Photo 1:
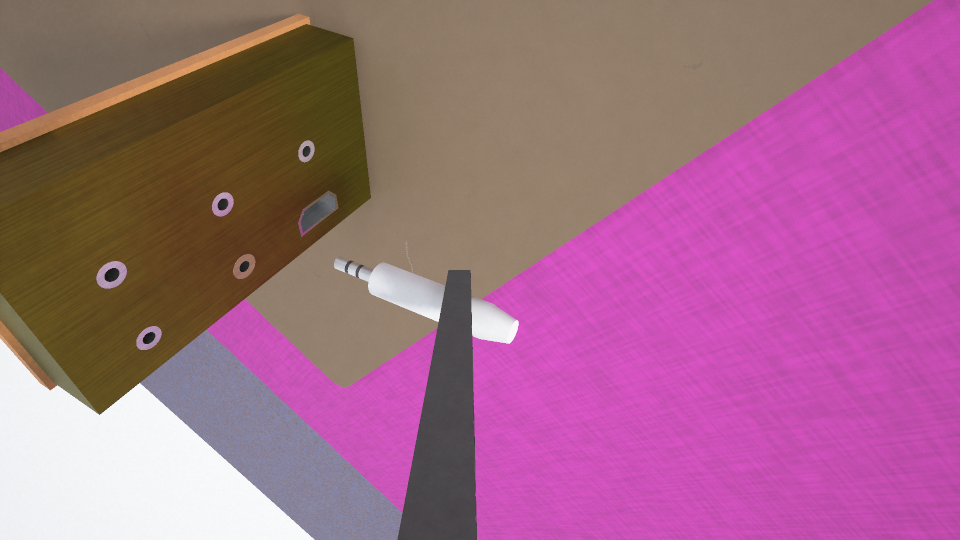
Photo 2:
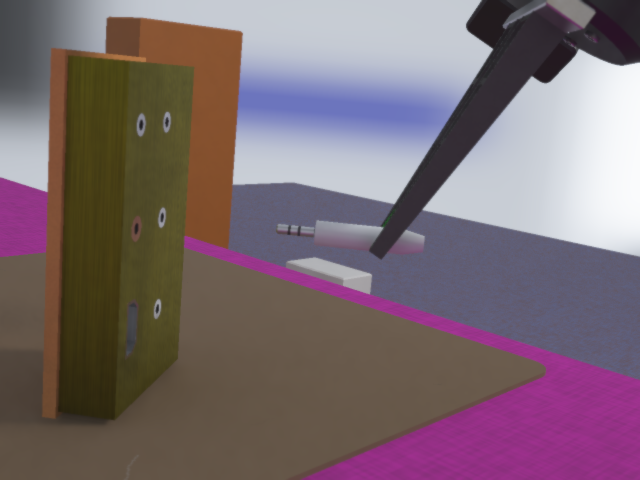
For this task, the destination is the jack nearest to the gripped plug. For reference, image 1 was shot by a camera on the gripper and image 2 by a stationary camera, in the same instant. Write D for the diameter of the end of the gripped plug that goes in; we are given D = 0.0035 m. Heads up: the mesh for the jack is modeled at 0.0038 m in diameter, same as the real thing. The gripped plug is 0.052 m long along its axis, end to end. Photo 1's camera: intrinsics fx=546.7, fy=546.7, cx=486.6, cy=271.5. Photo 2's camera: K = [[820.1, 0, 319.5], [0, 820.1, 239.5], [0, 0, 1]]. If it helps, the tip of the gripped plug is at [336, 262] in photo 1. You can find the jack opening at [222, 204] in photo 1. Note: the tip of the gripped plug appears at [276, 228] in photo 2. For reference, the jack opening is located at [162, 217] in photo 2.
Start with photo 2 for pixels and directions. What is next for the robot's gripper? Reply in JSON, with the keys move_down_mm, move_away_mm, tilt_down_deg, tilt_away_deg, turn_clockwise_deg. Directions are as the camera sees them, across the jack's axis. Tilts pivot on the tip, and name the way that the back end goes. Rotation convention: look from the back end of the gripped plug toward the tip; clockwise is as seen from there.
{"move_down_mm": 0.8, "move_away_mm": 0.7, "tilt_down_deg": 1, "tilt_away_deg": -5, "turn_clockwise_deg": 0}
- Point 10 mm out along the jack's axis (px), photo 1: [248, 216]
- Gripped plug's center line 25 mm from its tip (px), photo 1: [414, 292]
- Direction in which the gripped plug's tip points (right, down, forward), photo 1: [-0.88, -0.31, 0.37]
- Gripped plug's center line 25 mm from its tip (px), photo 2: [346, 236]
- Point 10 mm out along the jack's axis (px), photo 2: [188, 220]
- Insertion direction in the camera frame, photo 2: [-0.98, -0.11, 0.14]
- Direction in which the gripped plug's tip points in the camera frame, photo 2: [-0.99, -0.10, 0.06]
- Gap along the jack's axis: 42.9 mm
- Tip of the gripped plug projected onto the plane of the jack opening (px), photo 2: [161, 215]
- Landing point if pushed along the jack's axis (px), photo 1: [220, 207]
